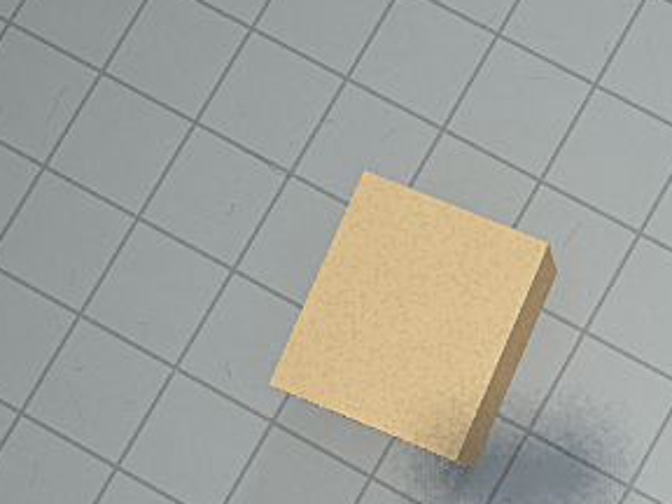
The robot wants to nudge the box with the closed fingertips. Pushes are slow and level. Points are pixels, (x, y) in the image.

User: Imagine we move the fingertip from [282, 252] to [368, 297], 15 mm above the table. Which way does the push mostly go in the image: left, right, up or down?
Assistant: right

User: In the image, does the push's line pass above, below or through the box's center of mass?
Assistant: Through it

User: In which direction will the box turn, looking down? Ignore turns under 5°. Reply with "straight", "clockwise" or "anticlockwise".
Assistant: straight
